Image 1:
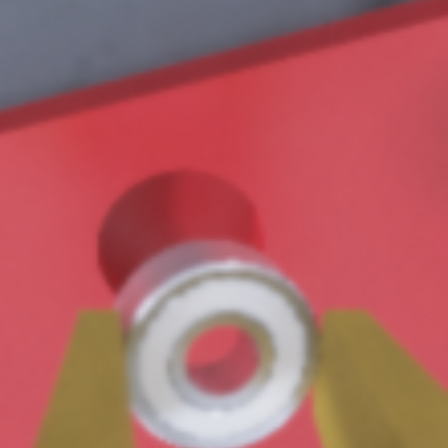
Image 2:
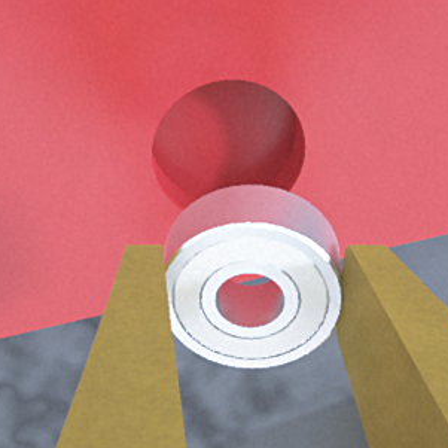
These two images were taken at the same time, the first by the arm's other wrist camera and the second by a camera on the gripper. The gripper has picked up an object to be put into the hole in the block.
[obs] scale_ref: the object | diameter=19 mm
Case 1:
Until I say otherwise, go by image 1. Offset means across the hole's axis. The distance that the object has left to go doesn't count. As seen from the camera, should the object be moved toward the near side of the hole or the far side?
far
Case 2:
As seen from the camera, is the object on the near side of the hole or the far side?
near
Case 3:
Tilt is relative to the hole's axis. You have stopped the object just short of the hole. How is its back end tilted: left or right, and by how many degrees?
Right, 9°
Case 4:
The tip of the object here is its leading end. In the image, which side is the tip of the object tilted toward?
Left
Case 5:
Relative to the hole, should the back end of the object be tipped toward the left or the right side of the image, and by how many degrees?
Toward the left side, 9 degrees
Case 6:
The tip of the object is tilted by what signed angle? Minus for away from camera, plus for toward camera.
-6°
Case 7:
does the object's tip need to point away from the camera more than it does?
no
